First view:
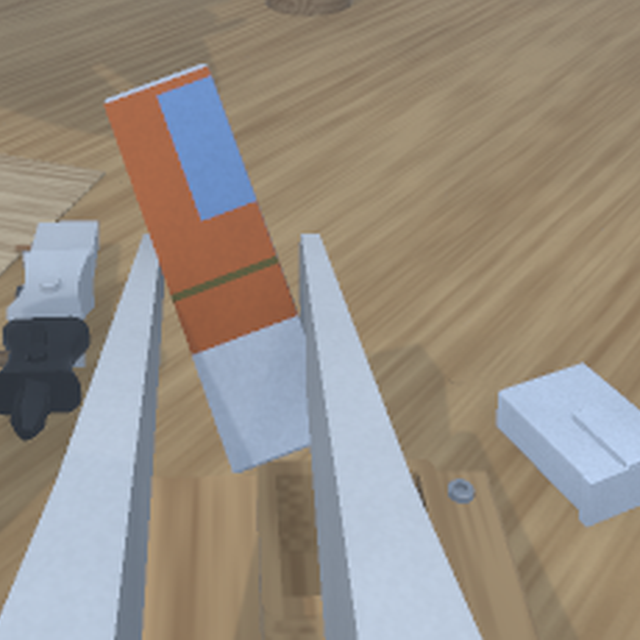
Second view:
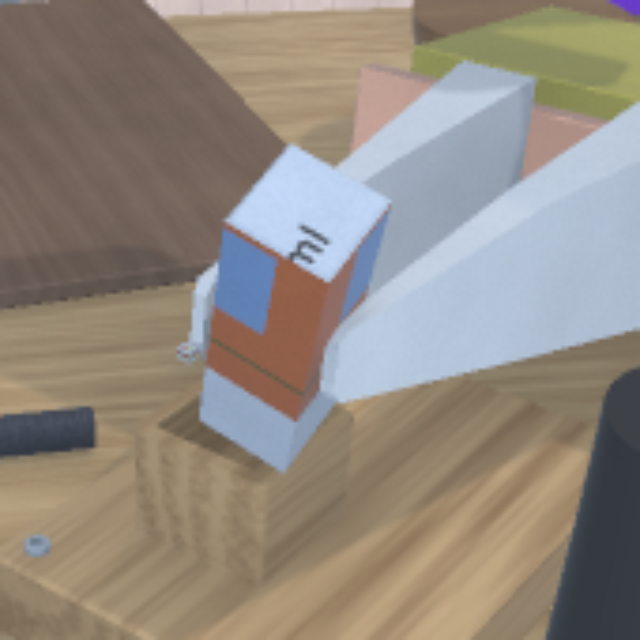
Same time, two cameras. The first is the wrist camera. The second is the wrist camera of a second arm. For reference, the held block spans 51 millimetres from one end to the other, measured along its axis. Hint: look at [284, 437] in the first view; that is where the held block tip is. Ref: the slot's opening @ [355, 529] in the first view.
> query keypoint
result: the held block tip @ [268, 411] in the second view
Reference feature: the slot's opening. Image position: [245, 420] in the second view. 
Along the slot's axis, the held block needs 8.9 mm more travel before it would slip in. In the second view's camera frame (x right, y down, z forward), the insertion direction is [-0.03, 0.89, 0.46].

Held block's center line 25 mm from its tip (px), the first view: [221, 261]
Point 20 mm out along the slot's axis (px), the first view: [357, 402]
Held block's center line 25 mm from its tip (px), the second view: [286, 322]
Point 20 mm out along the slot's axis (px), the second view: [250, 308]
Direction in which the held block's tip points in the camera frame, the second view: [-0.08, 0.55, 0.83]
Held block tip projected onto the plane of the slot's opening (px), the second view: [265, 461]
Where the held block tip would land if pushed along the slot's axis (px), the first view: [285, 490]
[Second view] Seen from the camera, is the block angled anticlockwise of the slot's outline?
Yes
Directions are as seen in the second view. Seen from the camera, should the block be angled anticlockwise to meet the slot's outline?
No
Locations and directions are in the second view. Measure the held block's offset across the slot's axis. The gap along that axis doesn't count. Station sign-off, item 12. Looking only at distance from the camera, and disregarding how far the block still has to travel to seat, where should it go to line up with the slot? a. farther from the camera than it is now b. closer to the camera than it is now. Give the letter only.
a
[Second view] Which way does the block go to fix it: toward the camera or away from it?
Away from the camera, 10.9 mm.
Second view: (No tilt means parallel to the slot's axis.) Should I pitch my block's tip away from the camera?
No.
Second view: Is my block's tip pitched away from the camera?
Yes.
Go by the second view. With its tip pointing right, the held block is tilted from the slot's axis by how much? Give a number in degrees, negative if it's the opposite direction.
-3.9
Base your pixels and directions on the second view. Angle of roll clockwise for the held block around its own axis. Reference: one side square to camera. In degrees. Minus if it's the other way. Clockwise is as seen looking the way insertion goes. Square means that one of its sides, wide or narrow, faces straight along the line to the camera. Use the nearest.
22.8
